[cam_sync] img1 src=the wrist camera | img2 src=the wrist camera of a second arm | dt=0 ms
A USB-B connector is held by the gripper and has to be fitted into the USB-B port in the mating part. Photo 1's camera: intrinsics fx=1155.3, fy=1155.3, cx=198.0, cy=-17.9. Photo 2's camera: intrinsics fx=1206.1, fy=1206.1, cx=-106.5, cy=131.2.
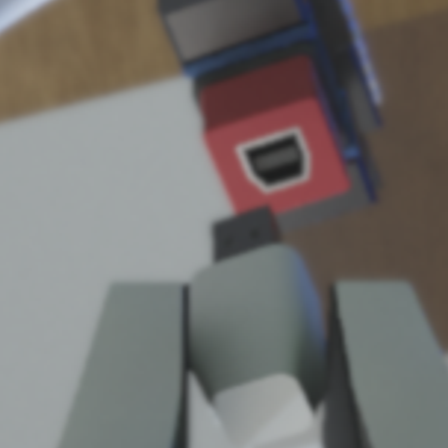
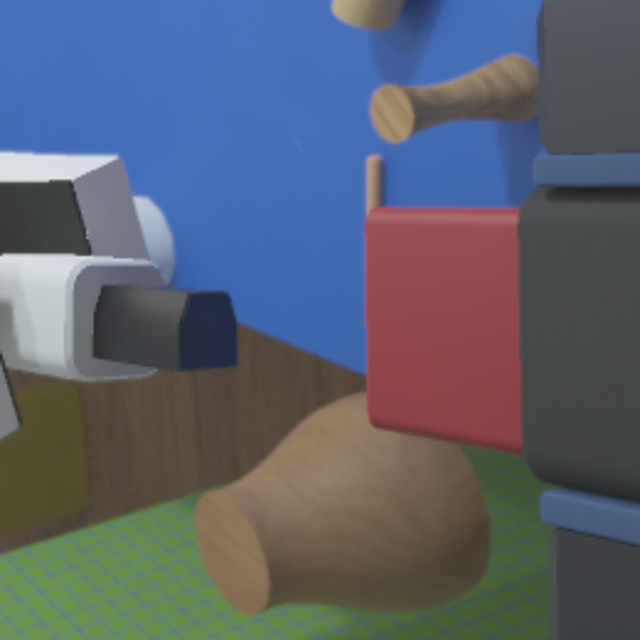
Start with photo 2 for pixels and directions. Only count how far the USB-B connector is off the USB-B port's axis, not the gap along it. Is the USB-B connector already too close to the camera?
Yes
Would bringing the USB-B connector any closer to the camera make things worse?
Yes
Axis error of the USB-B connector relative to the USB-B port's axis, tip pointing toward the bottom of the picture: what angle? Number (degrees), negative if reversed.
0
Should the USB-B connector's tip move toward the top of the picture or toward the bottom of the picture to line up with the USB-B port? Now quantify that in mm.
3.6 mm up
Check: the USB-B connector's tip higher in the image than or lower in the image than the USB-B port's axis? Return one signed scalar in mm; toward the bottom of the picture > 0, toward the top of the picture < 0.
3.6
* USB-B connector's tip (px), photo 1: (249, 233)
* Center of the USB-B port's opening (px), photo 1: (277, 161)
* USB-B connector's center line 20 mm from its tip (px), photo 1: (257, 336)
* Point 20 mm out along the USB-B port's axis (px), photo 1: (287, 243)
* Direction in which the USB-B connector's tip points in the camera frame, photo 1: [0.00, -0.39, 0.92]
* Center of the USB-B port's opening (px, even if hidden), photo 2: (431, 312)
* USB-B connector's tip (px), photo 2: (210, 331)
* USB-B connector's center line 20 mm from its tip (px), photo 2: (68, 313)
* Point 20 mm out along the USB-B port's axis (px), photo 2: (239, 295)
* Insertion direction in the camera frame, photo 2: [0.55, -0.04, -0.84]
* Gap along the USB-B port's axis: 20.1 mm
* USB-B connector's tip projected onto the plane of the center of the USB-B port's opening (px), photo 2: (401, 355)
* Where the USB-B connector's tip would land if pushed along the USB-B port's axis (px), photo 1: (243, 152)
